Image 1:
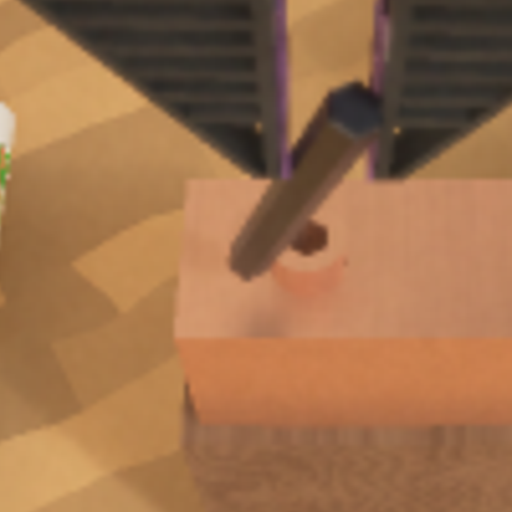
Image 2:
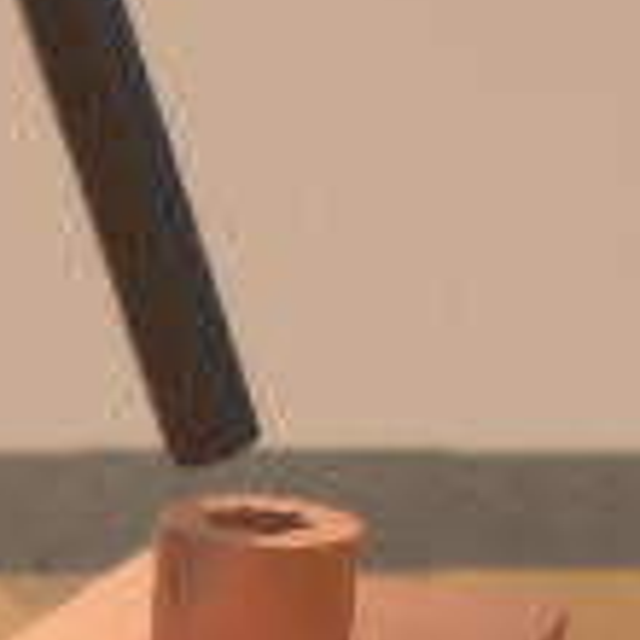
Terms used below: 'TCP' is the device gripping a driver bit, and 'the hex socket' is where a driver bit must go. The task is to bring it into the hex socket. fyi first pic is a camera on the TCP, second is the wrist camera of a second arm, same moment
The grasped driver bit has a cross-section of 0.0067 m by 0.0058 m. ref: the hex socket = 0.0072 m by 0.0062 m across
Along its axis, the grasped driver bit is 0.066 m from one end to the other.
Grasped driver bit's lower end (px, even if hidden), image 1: (247, 260)
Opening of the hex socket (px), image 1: (306, 237)
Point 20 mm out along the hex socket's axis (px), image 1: (301, 164)
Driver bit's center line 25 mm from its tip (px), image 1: (279, 216)
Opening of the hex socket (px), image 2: (258, 520)
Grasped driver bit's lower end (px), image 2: (215, 448)
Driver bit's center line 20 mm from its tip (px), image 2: (120, 155)
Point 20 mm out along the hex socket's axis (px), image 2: (274, 187)
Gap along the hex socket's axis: 2 mm
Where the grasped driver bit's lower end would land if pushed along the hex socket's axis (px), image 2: (213, 481)
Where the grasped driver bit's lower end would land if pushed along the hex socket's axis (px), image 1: (248, 267)
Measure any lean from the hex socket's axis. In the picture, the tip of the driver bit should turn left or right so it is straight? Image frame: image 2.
left
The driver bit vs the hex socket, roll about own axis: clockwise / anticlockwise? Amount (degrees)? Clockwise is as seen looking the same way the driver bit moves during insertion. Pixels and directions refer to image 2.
0 deg
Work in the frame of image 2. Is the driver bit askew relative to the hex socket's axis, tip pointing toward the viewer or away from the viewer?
Away
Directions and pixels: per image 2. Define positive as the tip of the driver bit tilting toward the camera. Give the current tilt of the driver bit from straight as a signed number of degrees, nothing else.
-10
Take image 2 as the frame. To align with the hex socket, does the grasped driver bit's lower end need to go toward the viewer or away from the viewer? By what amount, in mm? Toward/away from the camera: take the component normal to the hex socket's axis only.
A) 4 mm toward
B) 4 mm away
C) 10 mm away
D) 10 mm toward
D
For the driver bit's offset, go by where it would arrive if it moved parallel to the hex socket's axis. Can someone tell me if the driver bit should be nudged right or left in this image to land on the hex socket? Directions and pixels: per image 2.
It should be nudged right.
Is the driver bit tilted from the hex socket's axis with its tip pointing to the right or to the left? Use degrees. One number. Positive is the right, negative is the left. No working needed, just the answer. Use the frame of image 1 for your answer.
-12
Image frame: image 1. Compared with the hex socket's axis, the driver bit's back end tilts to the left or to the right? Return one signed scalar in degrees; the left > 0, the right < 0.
-12
